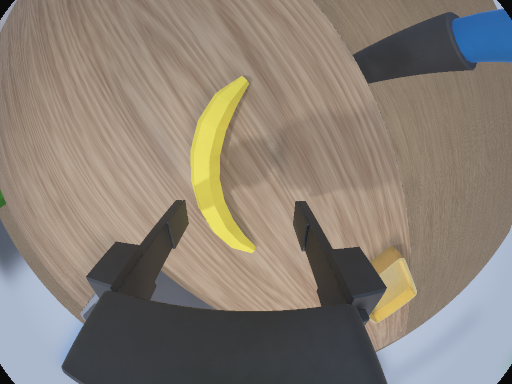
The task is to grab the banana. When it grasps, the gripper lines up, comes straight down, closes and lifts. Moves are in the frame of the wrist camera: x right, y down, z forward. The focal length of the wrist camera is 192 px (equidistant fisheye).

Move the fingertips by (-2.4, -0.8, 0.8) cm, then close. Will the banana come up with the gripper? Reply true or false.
false

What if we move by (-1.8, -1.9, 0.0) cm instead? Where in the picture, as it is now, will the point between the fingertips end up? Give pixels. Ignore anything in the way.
(216, 187)

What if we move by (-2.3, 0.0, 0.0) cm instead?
(210, 212)

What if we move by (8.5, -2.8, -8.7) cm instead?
(424, 165)

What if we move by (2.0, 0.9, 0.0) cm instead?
(265, 224)

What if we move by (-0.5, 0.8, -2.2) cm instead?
(230, 228)

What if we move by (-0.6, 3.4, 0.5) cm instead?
(233, 252)
